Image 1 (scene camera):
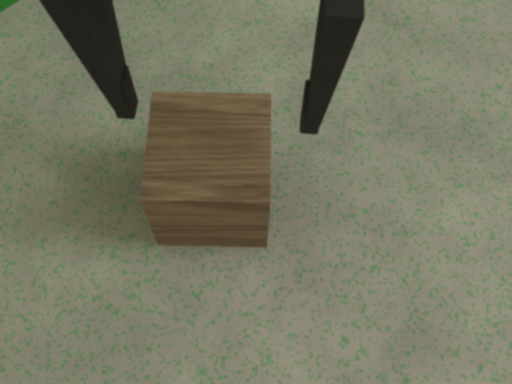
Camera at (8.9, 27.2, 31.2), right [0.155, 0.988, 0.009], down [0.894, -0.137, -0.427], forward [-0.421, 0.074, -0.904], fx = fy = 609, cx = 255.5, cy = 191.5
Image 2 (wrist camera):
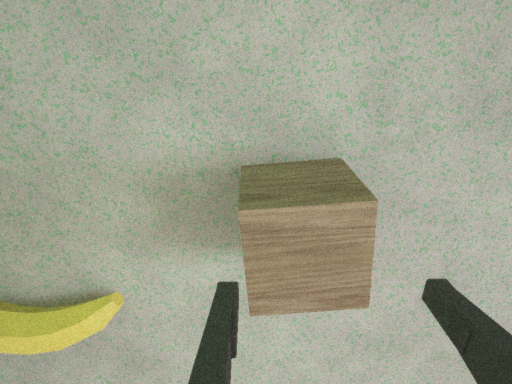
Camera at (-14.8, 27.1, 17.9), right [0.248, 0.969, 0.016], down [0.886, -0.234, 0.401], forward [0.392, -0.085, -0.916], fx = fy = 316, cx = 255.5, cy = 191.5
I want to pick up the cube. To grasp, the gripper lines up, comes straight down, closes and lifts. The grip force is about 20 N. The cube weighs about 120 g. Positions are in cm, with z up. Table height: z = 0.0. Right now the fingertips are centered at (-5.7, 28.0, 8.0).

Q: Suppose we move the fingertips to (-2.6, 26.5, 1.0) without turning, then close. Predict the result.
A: It's held firmly, and lifts cleanly.

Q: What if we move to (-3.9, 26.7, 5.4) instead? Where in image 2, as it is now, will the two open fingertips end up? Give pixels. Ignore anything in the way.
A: (224, 288) and (371, 286)

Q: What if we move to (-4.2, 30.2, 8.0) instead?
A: (302, 308) and (480, 305)

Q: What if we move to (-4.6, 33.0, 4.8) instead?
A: (347, 241) and (494, 239)
